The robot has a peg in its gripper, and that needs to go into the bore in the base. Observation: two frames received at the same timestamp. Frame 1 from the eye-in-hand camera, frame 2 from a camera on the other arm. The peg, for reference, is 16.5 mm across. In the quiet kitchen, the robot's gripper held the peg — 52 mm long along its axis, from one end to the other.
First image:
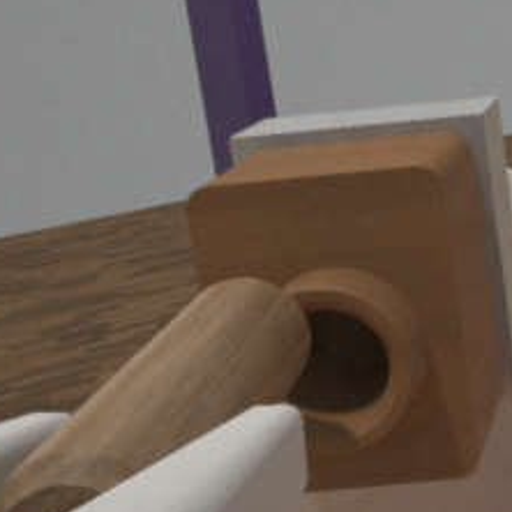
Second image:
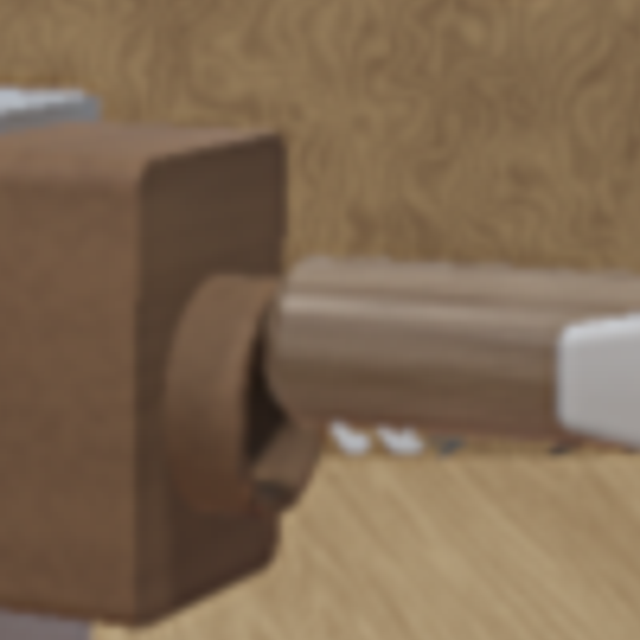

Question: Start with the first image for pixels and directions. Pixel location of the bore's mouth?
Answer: (325, 372)
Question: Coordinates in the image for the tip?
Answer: (250, 333)
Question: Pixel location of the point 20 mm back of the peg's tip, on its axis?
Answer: (198, 396)
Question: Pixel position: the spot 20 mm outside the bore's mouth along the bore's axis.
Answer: (273, 442)
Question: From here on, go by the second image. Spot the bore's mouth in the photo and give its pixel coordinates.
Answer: (286, 400)
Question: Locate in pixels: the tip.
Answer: (286, 338)
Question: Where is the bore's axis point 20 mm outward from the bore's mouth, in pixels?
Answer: (473, 418)
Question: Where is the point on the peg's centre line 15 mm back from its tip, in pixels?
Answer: (434, 348)
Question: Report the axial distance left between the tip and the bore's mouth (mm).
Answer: 3
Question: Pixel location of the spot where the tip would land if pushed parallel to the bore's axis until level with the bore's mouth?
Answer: (256, 336)
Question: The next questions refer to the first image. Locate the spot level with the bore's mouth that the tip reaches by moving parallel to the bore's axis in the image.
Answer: (259, 324)
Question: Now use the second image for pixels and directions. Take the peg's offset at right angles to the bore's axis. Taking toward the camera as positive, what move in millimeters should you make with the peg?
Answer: -9 mm
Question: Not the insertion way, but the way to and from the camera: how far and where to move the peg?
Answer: 9 mm farther from the camera
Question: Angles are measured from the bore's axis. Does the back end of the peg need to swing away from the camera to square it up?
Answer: No
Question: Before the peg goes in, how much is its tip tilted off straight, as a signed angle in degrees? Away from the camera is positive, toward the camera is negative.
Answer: -4°
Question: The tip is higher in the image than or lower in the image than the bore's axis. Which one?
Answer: higher
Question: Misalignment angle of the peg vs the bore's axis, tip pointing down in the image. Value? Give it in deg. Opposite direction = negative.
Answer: 1
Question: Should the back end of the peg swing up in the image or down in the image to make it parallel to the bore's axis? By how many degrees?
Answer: 1° down
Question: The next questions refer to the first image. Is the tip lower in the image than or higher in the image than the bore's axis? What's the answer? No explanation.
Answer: higher
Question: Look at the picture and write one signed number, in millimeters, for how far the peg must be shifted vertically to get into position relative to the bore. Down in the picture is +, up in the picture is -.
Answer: +7 mm
